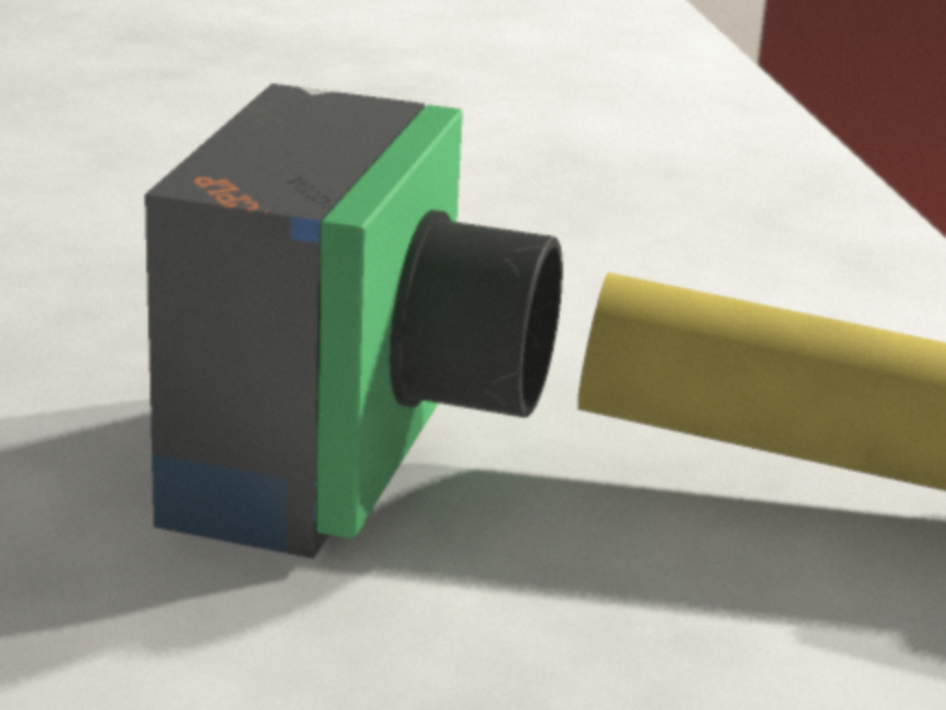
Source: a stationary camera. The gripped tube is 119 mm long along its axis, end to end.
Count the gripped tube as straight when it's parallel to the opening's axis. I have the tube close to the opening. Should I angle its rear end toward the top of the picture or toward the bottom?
Top

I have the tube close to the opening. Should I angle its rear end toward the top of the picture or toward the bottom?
Top

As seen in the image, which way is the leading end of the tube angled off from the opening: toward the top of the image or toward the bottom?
top

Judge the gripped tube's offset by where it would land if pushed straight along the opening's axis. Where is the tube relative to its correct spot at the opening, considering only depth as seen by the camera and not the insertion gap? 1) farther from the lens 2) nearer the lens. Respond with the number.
1

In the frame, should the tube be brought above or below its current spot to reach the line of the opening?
Above

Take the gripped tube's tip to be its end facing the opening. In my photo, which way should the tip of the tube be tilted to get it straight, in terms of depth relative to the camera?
Away from the camera

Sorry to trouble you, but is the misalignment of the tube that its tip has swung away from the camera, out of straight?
No
